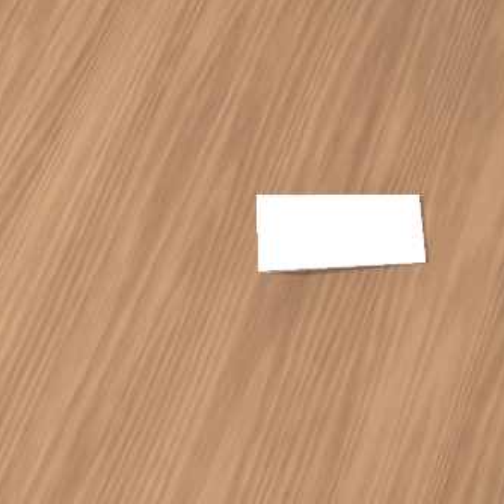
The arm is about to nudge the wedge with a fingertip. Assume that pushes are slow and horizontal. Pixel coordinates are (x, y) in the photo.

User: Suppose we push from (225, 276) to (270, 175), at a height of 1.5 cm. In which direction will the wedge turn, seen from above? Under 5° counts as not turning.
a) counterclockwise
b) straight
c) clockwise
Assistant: c
